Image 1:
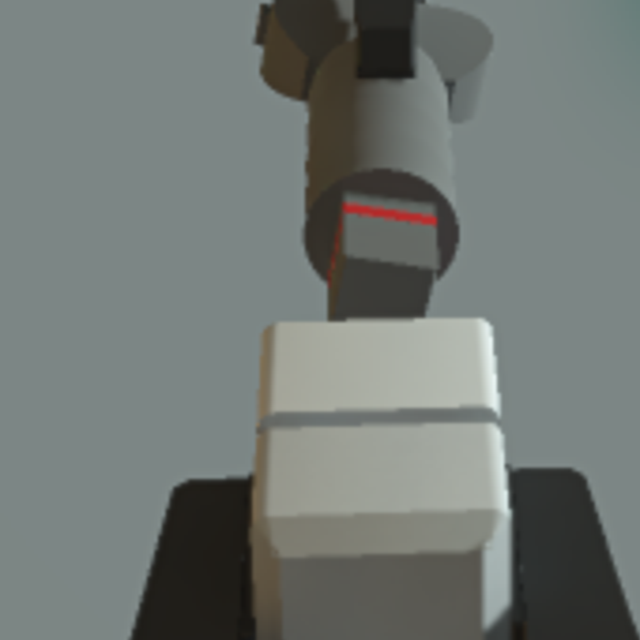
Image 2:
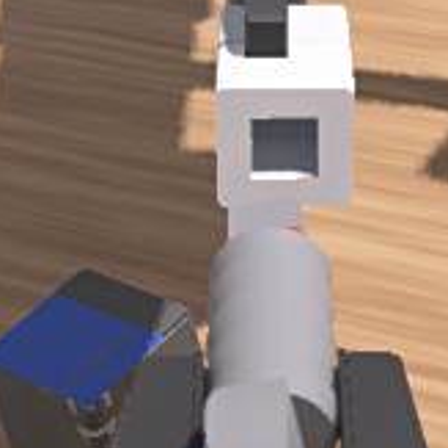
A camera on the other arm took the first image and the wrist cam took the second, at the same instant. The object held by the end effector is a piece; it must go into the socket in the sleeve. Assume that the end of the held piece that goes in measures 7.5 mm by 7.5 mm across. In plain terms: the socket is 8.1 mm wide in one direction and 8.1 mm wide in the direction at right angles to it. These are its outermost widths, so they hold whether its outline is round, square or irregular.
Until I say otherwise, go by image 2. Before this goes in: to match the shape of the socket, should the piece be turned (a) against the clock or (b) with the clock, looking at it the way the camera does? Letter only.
b
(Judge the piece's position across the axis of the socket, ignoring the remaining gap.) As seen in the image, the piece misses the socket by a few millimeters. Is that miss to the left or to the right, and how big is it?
To the left, 2 mm
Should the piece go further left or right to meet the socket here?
right
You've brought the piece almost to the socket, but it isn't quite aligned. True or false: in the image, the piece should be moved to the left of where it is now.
False
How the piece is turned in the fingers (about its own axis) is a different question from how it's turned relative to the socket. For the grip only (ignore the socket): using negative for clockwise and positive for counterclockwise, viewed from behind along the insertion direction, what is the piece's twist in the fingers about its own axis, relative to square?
12°
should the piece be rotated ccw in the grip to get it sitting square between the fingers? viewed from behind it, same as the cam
no
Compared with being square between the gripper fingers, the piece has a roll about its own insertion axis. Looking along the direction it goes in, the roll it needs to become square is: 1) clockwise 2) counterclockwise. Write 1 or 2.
1
